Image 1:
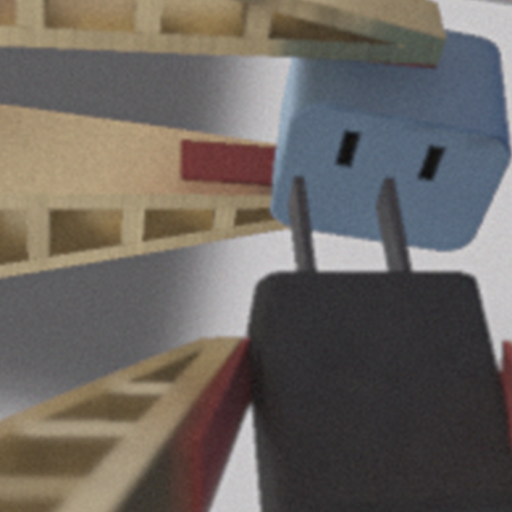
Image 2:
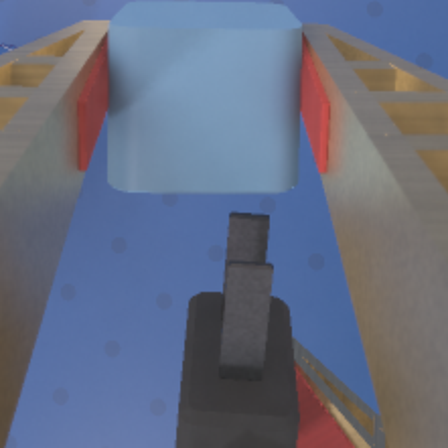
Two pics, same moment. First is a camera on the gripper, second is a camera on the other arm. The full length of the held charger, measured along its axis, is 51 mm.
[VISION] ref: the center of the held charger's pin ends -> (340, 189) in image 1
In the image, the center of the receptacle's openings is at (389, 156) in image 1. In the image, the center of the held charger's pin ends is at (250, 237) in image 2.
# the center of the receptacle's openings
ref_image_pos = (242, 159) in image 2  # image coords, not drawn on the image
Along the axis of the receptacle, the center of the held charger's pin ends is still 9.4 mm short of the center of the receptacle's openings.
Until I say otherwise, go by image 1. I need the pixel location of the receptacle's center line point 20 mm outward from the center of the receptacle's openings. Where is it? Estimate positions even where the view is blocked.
(389, 260)

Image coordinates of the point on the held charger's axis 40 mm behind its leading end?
(382, 451)

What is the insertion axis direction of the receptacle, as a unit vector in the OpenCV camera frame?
[0.01, -0.77, 0.64]

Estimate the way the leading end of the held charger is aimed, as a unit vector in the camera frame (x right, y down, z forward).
[-0.15, -0.82, 0.56]

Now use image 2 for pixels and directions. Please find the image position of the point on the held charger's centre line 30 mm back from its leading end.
(234, 408)

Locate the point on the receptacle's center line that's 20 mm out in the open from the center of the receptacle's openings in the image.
(239, 284)

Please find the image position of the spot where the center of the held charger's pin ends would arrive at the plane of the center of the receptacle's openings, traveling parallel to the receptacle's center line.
(251, 175)

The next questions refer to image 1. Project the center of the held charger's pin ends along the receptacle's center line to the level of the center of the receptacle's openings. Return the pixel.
(342, 142)

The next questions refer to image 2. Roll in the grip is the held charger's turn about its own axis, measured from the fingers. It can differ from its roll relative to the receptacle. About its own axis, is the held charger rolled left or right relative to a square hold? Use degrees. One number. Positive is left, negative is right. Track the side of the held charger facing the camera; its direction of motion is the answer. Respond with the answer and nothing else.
-11.2

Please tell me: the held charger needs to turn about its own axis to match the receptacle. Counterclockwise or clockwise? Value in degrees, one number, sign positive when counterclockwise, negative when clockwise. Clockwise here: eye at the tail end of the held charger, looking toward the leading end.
-1.7

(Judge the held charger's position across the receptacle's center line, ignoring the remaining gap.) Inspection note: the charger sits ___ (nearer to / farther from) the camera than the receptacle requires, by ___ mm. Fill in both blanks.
Nearer to, 7.3 mm

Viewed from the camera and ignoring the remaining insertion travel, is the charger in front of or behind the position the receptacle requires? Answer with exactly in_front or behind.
in_front

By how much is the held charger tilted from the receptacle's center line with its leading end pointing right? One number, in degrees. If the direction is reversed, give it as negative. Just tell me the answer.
3.7

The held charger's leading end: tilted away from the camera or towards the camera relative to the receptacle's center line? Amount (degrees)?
towards, 9.6°

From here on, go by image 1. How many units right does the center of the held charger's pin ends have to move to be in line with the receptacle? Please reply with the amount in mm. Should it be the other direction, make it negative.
7.0

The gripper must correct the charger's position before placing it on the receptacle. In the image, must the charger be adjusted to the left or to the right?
To the right

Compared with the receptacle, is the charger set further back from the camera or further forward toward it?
Further forward

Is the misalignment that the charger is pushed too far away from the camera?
No

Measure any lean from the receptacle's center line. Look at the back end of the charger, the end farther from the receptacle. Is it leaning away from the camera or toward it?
Away
